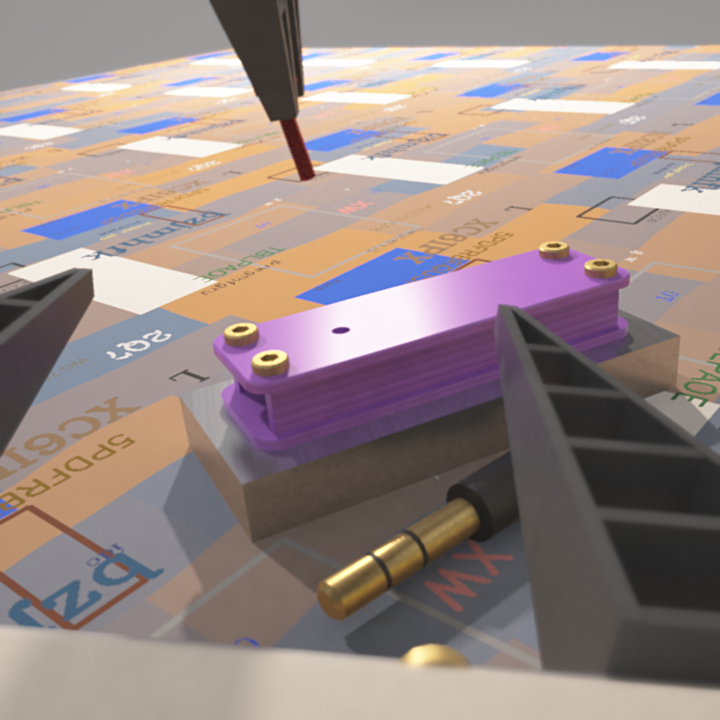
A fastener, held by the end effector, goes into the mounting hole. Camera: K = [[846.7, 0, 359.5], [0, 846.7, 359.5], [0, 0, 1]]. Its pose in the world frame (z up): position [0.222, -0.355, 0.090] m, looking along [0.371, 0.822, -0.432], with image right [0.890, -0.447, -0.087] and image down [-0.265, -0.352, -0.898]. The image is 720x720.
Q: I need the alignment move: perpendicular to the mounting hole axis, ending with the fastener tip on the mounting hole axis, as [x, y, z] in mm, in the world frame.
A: [3.4, 0.6, 0.0]
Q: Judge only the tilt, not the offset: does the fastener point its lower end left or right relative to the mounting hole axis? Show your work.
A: Lower end at (308, 177)
10 mm back along its center line: (288, 123)
If it were straight, that would be at (301, 118)
The difference has a component of 12.9 px left
At about 6.0 px/mm, that's 12.9 / 6.0 = 2.2 mm
Its upper end leans asin(2.2 / 10) = 13° that way, so its lower end points right
Final answer: right
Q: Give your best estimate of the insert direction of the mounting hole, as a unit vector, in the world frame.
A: [0.00, 0.00, -1.00]
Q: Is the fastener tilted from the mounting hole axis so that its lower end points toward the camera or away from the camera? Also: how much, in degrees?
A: away, 9 degrees
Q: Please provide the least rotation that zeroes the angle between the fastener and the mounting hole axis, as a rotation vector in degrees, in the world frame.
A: [-3, 15, 0]
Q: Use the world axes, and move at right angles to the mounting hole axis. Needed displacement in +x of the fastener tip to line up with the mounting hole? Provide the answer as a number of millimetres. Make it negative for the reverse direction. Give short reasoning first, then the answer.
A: Move right ≈ 2.9 mm, along [0.92, -0.38, 0.00]
Move away from the camera ≈ 1.9 mm, along [0.38, 0.92, 0.00]
x: 2.9 × 0.92 + 1.9 × 0.38 = 3.4 mm
Final answer: +3.4
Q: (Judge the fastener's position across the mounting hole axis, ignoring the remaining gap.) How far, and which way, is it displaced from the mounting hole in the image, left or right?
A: 2.9 mm left
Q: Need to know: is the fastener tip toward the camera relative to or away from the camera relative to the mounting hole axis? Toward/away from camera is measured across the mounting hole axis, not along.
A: toward
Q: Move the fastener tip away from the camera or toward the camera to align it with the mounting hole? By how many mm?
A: away, 1.9 mm
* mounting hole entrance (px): (341, 330)
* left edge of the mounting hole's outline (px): (331, 331)
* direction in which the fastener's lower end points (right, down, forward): [0.29, 0.78, 0.56]
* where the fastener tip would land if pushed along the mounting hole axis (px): (326, 336)
